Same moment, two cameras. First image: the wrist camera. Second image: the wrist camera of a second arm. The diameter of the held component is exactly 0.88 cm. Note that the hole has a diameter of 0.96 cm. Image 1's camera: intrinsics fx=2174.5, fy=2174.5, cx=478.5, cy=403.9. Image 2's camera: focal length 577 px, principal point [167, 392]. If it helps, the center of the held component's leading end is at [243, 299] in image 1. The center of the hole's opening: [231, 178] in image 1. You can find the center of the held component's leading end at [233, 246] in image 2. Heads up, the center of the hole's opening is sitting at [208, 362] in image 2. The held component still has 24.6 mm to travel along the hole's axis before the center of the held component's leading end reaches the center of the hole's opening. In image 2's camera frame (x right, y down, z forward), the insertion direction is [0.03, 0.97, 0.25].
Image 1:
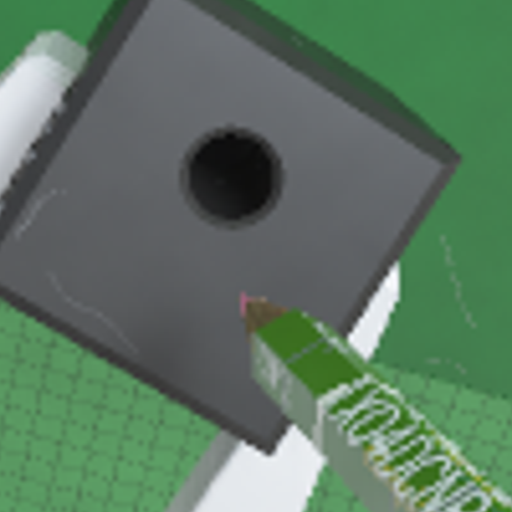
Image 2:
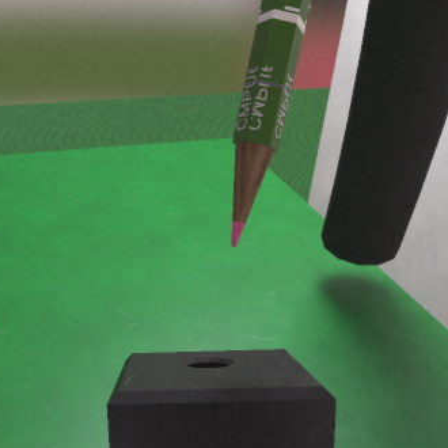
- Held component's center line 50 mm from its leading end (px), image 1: [399, 465]
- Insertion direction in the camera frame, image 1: [-0.15, -0.24, 0.96]
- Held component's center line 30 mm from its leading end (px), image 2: [268, 82]
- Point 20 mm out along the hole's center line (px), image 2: [207, 269]
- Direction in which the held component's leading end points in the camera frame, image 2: [-0.19, 0.96, 0.21]
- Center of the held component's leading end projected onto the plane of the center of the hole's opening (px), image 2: [233, 369]
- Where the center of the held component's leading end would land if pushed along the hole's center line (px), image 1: [233, 257]
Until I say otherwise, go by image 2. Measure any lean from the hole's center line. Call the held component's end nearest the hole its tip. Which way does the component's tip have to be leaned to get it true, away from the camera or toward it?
Away
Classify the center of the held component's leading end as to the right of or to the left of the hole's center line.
Right
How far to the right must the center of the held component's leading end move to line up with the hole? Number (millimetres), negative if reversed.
-5
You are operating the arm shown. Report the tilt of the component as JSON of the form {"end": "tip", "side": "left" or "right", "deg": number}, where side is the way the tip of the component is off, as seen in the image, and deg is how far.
{"end": "tip", "side": "left", "deg": 13}
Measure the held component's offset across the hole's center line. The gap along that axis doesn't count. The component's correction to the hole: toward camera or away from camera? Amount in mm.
Away from camera, 7 mm.
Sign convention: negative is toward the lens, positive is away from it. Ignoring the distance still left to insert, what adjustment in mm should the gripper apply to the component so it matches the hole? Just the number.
7
